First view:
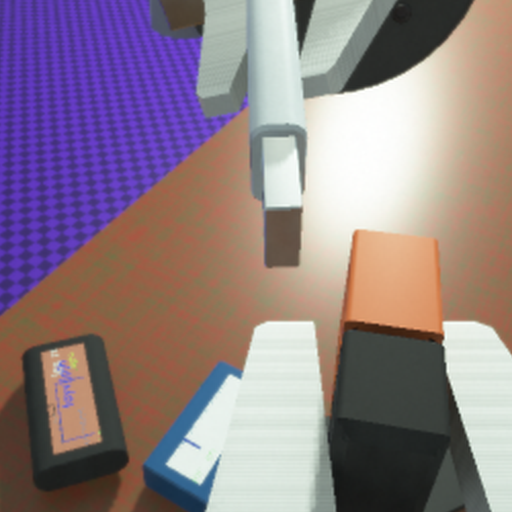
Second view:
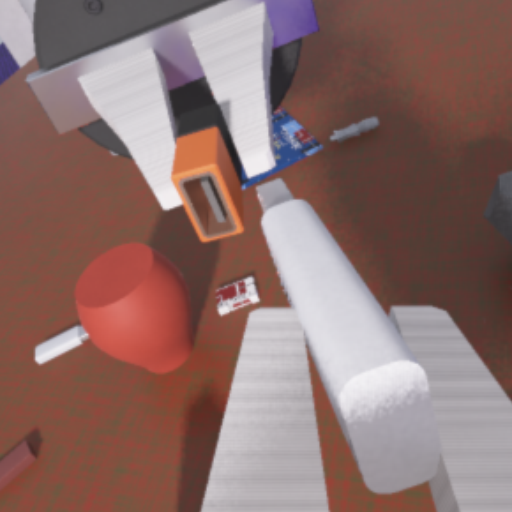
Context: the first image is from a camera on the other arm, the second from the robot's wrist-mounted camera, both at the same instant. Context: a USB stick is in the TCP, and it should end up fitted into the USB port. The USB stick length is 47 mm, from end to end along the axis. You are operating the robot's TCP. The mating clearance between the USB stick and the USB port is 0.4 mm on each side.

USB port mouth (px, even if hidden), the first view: (384, 286)
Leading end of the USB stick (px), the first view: (282, 240)
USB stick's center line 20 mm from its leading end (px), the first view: (275, 128)
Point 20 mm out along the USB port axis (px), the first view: (388, 182)
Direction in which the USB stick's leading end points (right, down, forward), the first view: [0.01, 0.78, -0.63]
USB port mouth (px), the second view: (208, 206)
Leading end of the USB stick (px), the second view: (278, 213)
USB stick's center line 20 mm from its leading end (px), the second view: (310, 273)
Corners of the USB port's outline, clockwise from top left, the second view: (181, 182), (210, 174), (233, 228), (206, 235)
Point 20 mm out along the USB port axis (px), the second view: (204, 288)
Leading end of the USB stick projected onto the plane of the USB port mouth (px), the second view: (275, 191)
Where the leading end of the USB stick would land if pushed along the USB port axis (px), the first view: (274, 275)
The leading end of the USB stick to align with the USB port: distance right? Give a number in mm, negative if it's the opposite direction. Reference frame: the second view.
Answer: -11.9
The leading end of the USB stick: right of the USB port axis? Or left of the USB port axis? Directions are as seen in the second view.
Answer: Right
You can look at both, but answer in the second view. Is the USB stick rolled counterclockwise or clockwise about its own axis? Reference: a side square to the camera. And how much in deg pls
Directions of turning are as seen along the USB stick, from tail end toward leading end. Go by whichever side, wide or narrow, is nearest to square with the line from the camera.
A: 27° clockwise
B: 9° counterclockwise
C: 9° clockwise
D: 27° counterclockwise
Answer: C
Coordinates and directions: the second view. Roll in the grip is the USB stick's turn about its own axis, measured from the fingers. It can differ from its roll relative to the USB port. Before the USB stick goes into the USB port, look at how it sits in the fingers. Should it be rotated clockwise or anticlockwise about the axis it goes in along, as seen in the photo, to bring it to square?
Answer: It should be rotated clockwise.
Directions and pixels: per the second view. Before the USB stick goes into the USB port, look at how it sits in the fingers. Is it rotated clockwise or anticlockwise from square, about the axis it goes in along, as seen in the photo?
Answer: It's rotated anticlockwise from square.
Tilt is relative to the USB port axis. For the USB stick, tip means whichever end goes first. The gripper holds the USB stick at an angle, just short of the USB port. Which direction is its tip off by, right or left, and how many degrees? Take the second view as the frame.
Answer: Left, 8 degrees
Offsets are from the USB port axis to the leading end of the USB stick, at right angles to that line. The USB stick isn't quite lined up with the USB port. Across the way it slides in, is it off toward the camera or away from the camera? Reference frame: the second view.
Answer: toward
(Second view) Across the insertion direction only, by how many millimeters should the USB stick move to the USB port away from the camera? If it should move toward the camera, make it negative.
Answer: +2.9 mm
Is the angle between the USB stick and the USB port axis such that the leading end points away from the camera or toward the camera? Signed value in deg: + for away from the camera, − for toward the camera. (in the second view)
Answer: 15
